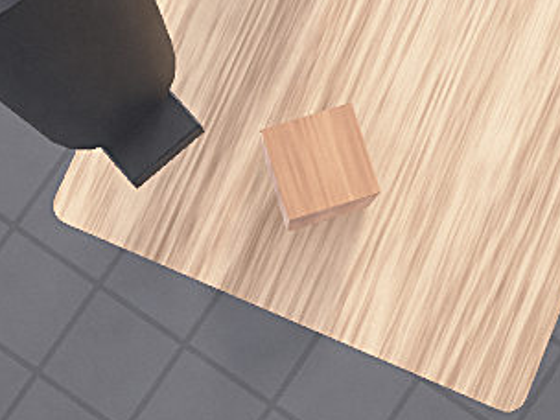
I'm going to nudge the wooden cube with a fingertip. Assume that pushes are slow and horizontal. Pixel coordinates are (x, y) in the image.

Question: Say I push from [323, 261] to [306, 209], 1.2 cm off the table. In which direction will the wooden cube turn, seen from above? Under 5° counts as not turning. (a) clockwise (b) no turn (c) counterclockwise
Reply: a
